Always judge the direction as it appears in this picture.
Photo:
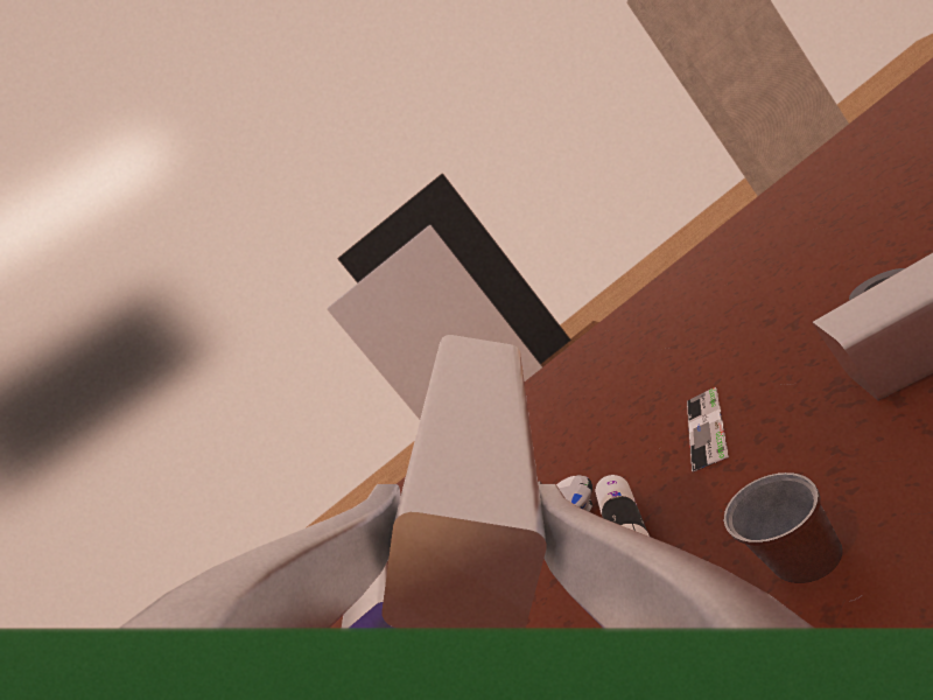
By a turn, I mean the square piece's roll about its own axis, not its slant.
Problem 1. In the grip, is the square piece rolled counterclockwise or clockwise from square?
clockwise

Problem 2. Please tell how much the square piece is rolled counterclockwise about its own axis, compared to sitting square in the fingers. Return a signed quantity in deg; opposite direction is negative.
-9
